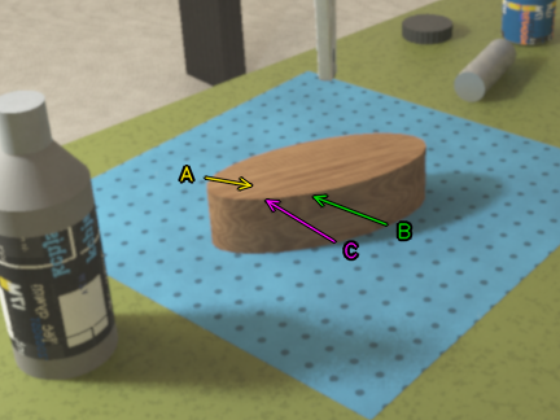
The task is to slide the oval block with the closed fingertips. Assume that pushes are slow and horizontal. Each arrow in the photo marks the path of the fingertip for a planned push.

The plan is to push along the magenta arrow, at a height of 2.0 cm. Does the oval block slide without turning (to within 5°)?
No.
